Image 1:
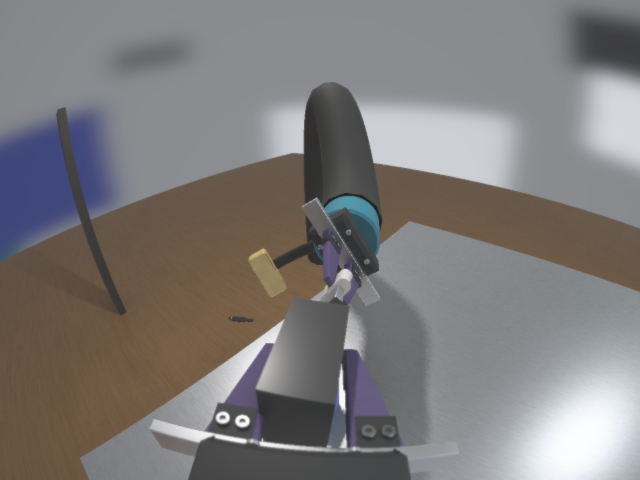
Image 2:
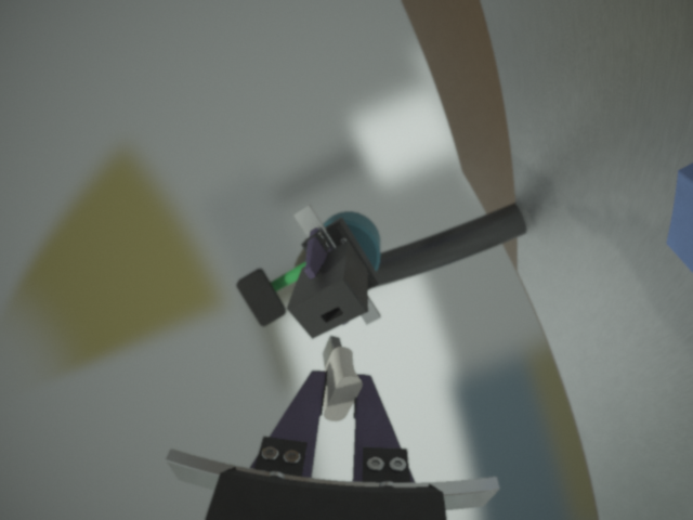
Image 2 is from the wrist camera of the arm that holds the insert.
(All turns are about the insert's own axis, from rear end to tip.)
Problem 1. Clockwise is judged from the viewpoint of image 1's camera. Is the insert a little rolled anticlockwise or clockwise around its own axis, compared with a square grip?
anticlockwise
